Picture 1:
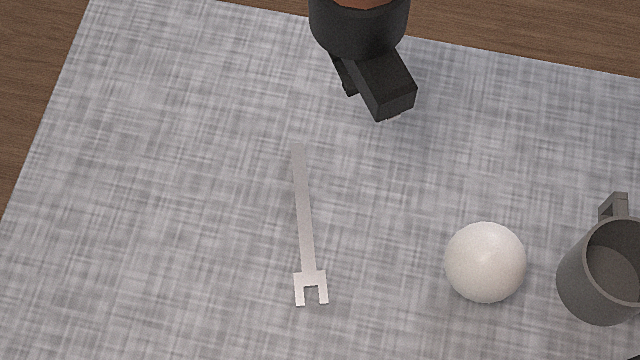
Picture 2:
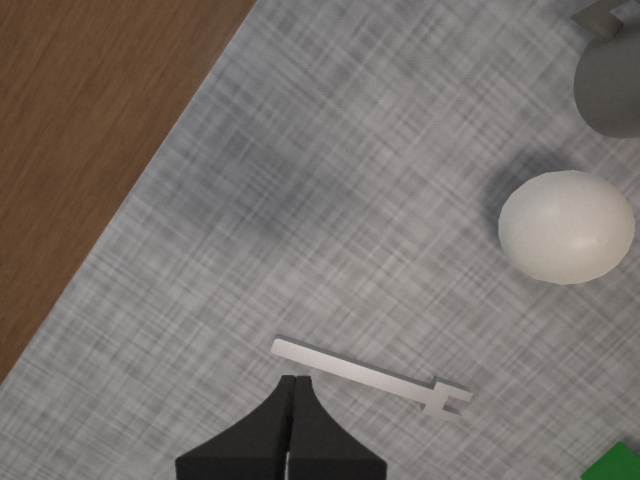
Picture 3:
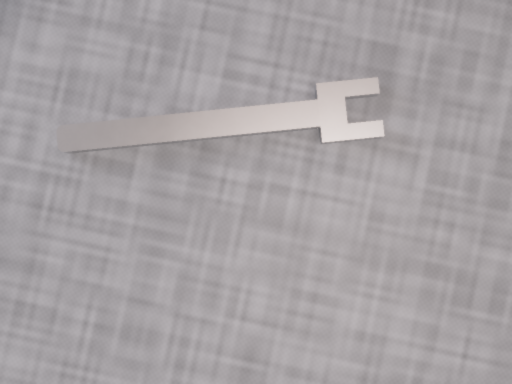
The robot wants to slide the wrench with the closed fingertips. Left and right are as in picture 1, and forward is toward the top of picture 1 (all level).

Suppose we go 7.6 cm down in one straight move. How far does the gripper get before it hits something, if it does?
All the way
